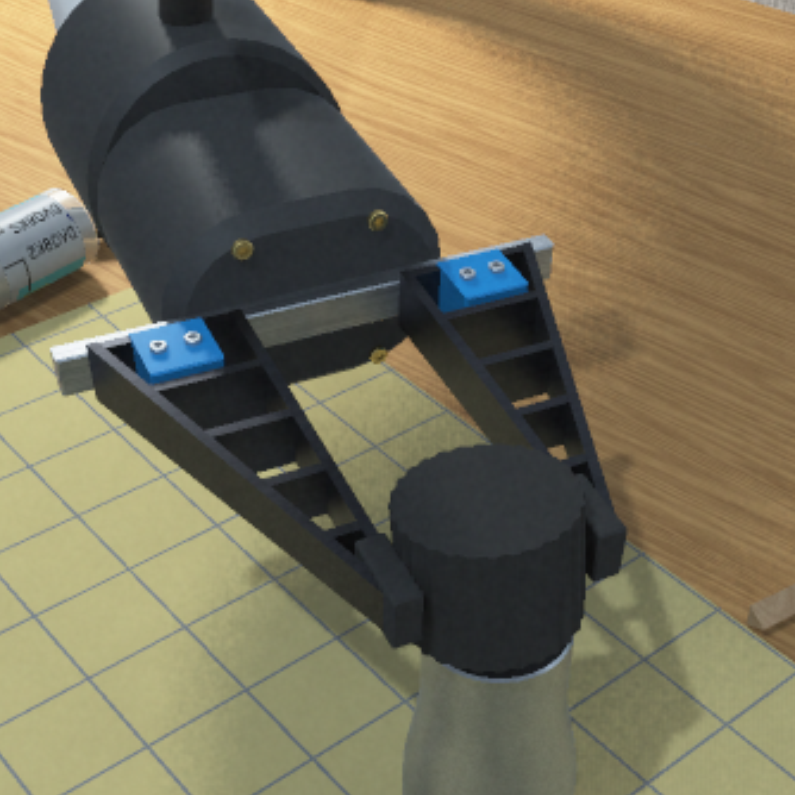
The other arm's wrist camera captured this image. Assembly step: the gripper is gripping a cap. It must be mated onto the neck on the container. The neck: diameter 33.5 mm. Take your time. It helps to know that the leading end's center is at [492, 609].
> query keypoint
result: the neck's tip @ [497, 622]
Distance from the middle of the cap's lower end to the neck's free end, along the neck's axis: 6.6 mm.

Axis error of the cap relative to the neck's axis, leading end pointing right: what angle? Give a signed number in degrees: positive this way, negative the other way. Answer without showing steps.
5
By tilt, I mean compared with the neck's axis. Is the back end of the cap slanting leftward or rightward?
It slants leftward.
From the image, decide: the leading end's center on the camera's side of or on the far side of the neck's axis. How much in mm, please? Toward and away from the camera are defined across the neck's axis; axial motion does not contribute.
3 mm to the camera's side
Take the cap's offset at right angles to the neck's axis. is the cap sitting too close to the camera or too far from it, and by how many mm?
too close to the camera, 3 mm
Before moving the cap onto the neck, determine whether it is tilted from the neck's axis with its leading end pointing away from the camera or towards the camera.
Towards
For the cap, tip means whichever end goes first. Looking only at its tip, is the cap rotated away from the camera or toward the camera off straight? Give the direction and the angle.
Toward the camera, 5°
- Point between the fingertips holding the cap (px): [512, 588]
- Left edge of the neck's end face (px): [423, 618]
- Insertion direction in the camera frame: [-0.03, 0.70, 0.72]
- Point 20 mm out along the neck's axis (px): [501, 554]
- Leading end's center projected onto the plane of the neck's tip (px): [491, 631]
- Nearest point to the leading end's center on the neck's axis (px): [498, 601]
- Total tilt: 7 deg
